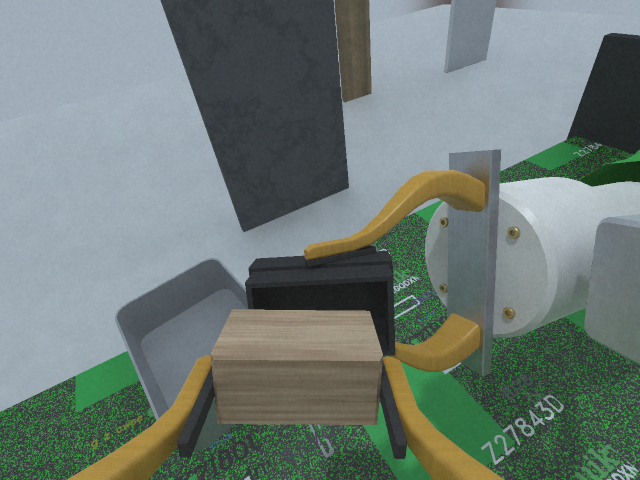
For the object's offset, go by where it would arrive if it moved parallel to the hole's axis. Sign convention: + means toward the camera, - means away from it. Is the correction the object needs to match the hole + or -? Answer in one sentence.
The correction is +.
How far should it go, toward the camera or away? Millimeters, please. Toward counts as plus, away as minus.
+2 mm
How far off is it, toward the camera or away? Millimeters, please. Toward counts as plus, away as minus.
-2 mm
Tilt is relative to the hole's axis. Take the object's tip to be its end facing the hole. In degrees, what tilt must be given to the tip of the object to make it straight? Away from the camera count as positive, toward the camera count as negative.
+3°
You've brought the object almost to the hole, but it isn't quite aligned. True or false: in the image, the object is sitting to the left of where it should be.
True
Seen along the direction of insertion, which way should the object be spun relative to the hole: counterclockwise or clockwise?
It should be spun counterclockwise.
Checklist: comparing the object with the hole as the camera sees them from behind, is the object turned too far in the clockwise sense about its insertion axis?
Yes
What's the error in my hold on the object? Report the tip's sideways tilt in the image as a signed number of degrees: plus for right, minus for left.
-4°
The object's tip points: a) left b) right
a
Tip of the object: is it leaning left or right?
Left.
